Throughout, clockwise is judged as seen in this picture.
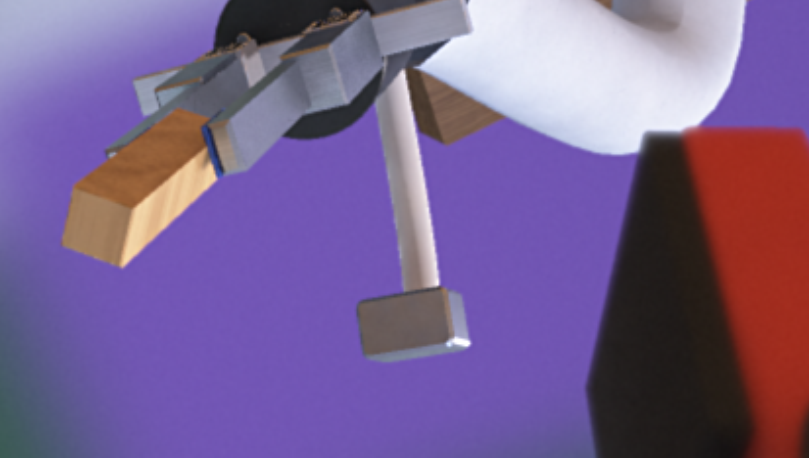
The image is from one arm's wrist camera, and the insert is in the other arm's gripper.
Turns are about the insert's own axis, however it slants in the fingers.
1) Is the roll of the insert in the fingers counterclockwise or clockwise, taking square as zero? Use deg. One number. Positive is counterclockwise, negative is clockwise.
-32
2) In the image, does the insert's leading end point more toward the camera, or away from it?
toward
